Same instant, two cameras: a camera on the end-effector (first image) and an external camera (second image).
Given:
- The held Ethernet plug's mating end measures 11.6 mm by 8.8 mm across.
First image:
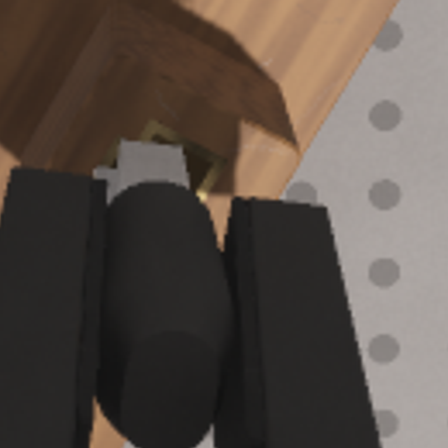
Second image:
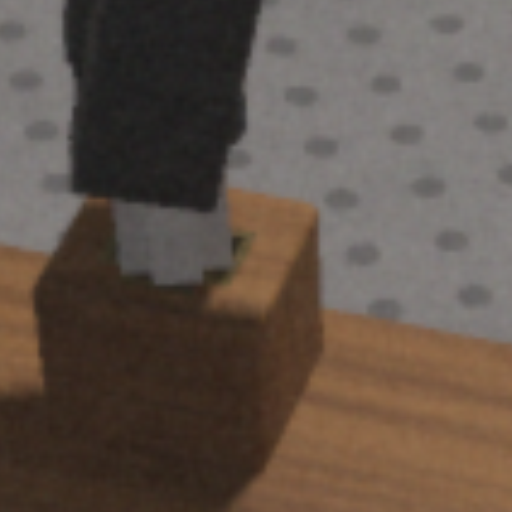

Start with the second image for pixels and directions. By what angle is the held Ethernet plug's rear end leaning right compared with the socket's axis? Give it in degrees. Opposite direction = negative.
-0.8

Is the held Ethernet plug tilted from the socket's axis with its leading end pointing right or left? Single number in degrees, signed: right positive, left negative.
0.8

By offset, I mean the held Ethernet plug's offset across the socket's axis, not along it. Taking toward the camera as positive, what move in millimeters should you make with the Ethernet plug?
-1.4 mm

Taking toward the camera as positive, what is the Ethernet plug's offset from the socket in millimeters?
1.4 mm

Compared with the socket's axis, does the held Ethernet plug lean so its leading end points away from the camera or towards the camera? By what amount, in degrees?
1.7 degrees towards

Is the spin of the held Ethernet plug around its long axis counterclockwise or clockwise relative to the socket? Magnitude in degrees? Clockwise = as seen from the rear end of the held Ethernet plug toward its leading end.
21.7 degrees counterclockwise

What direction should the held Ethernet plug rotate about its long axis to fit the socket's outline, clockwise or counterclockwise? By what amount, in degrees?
21.7 degrees clockwise

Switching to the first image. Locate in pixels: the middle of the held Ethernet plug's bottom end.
(143, 193)

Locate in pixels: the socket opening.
(156, 195)

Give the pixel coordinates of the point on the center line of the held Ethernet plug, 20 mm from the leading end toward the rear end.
(155, 283)

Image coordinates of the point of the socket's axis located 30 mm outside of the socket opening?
(166, 342)

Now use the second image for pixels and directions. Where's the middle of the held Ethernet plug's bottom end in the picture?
(175, 253)

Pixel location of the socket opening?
(177, 247)

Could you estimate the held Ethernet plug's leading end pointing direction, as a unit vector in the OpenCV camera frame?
[-0.04, 0.67, 0.74]

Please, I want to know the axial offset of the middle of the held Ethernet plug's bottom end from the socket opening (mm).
0.3

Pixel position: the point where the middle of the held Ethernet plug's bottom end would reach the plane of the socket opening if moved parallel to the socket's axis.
(176, 256)

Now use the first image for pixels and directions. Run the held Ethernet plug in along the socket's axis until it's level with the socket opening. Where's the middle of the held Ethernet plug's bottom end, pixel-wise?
(143, 191)

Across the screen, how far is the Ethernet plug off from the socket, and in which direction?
1.3 mm to the left

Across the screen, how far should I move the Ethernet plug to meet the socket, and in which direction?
1.3 mm to the right
